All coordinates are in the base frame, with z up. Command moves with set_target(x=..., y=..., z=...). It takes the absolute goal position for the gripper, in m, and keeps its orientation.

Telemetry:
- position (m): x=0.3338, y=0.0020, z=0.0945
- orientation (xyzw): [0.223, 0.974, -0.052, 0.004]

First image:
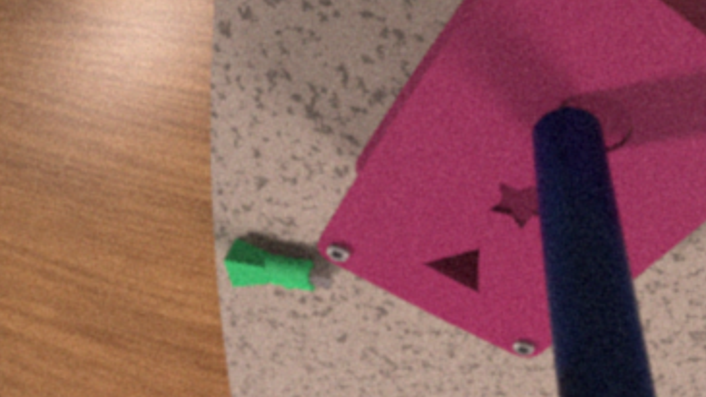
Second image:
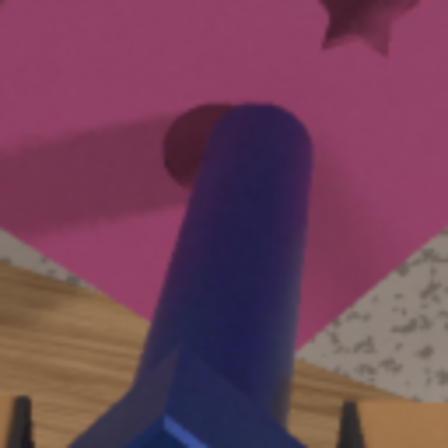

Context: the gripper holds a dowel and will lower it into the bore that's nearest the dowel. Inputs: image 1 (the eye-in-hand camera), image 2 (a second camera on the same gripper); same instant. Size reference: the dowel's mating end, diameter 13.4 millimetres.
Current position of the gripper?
x=0.3338, y=0.0020, z=0.0945
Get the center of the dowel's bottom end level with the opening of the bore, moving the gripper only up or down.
set_target(x=0.3338, y=0.0020, z=0.0927)
